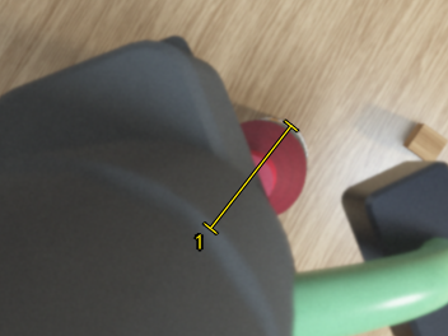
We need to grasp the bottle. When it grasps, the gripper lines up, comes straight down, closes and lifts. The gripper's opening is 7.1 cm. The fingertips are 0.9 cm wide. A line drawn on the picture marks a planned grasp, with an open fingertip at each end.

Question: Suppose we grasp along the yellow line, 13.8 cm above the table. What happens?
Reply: It's held firmly, and lifts cleanly.
